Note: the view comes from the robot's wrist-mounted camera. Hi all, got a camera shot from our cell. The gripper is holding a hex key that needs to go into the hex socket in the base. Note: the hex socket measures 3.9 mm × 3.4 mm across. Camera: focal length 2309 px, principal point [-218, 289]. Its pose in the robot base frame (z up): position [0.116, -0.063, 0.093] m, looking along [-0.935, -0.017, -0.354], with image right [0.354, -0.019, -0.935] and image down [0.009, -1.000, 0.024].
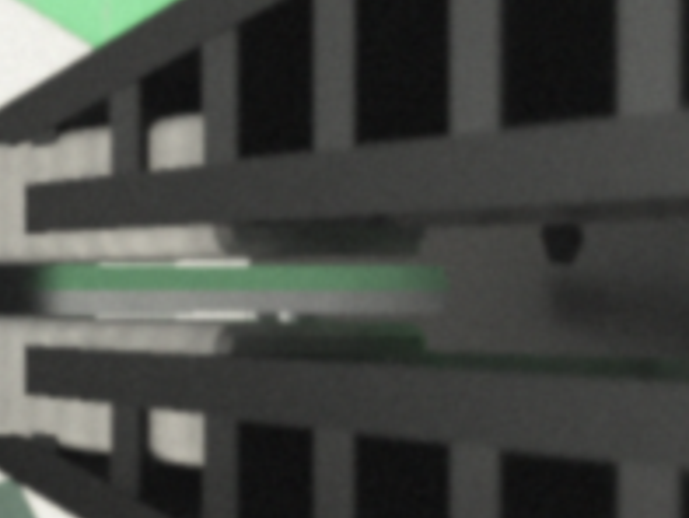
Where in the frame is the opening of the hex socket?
[562, 235]

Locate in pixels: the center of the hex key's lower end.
[437, 289]

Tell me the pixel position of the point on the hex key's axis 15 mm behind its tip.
[211, 289]

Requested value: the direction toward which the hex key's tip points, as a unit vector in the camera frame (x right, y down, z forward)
[0.94, 0.00, 0.35]

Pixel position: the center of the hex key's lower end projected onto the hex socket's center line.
[483, 236]

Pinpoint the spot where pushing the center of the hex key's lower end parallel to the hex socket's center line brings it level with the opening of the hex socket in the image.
[513, 287]

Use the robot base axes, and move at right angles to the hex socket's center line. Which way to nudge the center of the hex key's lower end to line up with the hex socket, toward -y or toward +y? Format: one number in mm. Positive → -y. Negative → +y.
-3

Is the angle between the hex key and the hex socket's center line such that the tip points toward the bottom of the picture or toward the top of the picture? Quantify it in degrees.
1° down

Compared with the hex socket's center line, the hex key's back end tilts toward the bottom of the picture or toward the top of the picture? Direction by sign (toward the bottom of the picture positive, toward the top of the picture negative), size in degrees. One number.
-1

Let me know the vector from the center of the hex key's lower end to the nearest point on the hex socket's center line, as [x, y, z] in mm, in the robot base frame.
[4.3, 3.0, 0.0]

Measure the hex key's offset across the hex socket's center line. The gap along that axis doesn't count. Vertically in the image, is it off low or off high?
Low

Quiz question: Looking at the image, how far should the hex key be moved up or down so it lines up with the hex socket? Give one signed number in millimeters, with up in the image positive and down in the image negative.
+3 mm

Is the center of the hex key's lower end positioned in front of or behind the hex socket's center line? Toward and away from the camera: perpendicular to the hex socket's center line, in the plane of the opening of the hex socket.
Behind

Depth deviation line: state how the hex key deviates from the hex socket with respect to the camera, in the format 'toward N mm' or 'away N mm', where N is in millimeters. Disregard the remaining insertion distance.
away 4 mm

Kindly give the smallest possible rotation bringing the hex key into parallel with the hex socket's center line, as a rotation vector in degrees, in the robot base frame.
[1, 0, 0]

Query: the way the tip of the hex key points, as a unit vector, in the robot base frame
[0.00, -0.02, -1.00]

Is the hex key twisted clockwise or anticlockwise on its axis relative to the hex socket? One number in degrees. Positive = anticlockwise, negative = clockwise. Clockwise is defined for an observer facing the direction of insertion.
7
